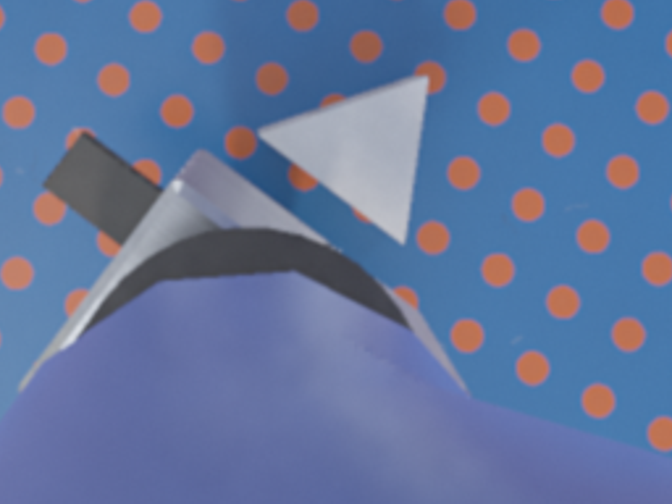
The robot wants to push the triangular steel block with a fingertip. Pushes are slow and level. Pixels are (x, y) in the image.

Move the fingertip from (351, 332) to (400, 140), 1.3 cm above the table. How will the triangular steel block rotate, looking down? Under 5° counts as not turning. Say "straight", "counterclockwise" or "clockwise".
counterclockwise
